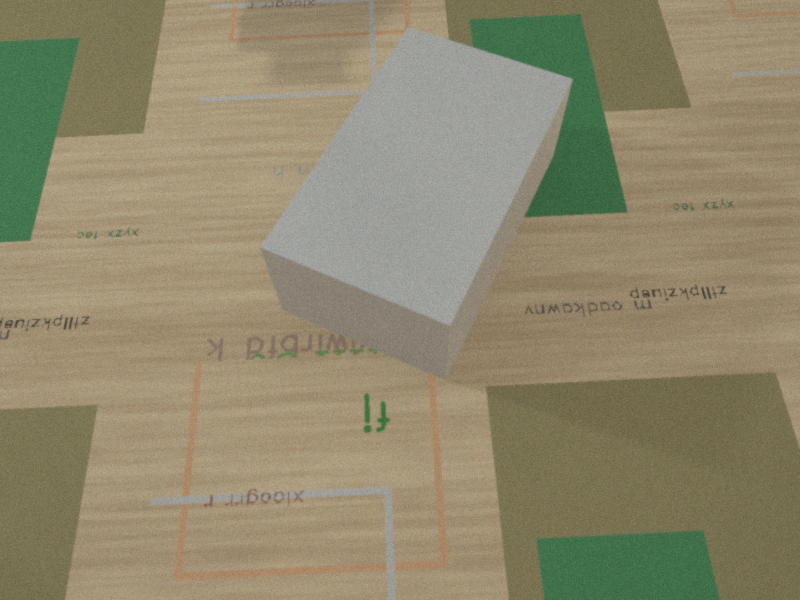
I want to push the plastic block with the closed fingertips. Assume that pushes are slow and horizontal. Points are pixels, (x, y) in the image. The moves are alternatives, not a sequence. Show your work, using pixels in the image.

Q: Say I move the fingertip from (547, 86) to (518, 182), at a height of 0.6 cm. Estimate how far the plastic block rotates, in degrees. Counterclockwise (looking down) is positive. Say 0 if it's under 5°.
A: Center of mass: (425, 195)
Looking along the push, its line passes 2.4 cm left of the center of mass.
Pushing on the left turns it clockwise.
Answer: -18

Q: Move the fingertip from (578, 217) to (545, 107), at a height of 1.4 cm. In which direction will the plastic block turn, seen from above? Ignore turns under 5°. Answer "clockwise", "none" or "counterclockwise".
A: Center of mass: (425, 195)
Looking along the push, its line passes 4.3 cm right of the center of mass.
Pushing on the right turns it counterclockwise.
Answer: counterclockwise

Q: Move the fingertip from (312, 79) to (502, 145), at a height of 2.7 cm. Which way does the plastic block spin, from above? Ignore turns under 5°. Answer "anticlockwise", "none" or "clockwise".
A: Center of mass: (425, 195)
Looking along the push, its line passes 1.9 cm left of the center of mass.
Pushing on the left turns it clockwise.
Answer: clockwise
